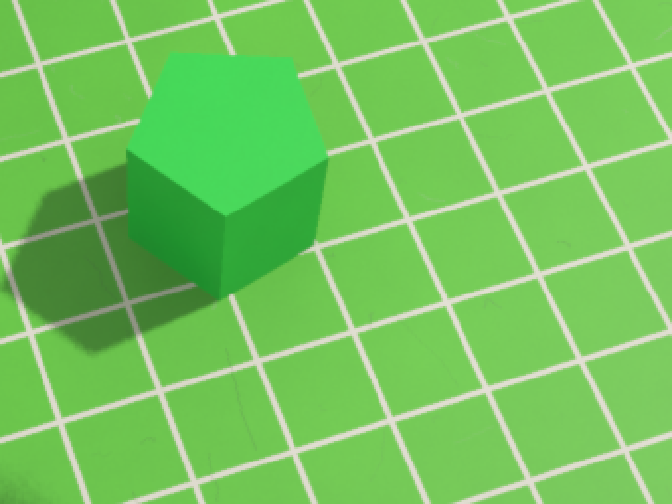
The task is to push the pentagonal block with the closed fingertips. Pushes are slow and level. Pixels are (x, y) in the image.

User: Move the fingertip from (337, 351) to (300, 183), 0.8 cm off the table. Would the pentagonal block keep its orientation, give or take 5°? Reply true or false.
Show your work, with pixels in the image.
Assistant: In the image, it goes mostly up.
The center of mass is at (225, 172). Projected to the push's height, it's at (224, 194).
The push's line passes right of the center of mass.
Pushing up, right of the center of mass, turns it counterclockwise.
Answer: false
